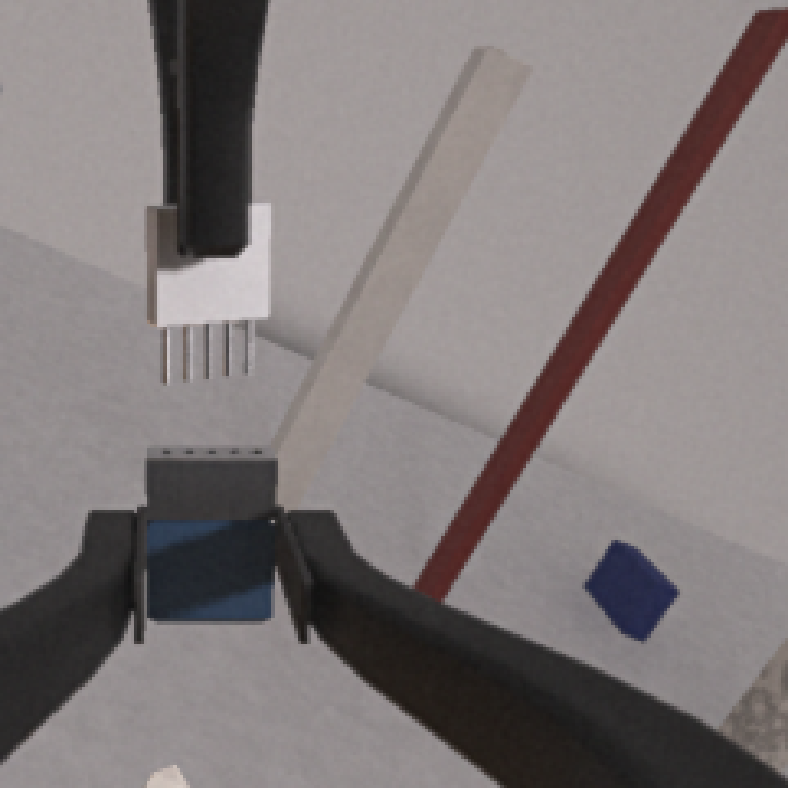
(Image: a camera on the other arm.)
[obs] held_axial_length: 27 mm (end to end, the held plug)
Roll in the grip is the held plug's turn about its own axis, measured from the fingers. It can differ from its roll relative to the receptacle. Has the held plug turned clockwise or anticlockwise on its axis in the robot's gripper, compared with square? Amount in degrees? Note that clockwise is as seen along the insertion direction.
12.7 degrees anticlockwise
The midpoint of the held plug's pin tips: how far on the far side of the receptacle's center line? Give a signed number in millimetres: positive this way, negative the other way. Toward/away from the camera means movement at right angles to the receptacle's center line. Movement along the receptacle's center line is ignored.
5.5
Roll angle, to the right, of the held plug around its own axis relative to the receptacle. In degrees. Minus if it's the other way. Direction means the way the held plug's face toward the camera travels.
20.5
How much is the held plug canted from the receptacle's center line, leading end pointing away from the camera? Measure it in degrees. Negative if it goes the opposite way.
2.0
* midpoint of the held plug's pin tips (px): (208, 377)
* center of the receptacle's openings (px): (211, 451)
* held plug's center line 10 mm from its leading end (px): (208, 315)
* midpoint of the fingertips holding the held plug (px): (203, 252)
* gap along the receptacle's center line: 10.5 mm
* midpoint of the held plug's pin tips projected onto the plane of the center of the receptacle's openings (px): (207, 441)
